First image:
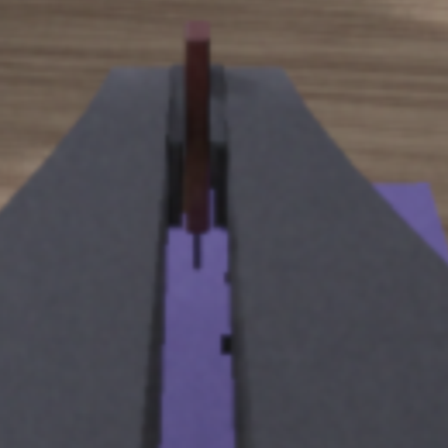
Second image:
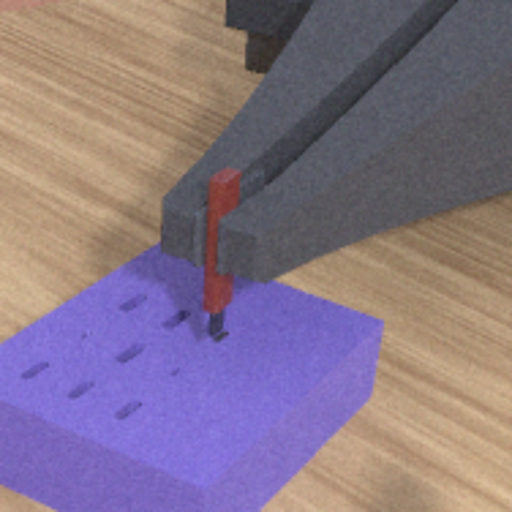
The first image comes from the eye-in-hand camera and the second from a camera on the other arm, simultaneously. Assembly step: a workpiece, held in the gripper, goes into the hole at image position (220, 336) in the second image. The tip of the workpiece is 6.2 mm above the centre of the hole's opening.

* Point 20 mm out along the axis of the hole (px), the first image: [219, 187]
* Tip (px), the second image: [215, 331]

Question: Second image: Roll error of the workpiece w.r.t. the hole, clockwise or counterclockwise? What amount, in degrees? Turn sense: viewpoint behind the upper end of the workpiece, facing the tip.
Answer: Hard to tell from this view: probably between 12° clockwise and 21° counterclockwise. A closer look or another angle would help.

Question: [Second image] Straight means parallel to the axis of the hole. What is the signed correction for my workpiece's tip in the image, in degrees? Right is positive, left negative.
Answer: -2°
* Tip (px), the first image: [197, 261]
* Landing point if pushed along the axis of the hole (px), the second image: [212, 361]
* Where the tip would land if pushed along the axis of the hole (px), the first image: [199, 306]

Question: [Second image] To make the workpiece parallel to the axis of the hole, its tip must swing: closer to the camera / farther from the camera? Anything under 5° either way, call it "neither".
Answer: neither
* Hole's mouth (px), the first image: [226, 344]

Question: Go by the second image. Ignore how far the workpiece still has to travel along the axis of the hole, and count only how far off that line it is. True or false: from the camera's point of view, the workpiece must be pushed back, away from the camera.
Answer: True

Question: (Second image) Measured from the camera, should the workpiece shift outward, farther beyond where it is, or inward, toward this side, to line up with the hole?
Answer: Outward

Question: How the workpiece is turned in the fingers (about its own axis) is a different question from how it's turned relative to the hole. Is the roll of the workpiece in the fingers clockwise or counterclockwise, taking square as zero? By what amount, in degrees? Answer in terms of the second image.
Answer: Unclear from this view: probably between 21° clockwise and 12° counterclockwise. I'd look again from closer, or from another side.
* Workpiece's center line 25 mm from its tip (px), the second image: [223, 202]

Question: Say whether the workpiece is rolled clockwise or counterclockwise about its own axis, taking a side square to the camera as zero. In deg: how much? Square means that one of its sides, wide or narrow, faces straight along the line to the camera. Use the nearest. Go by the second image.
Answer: Hard to tell from this view: somewhere between 70° clockwise and 18° clockwise. A closer look or another angle would help.

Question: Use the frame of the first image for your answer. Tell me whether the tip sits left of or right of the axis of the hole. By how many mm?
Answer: Left, 3.0 mm
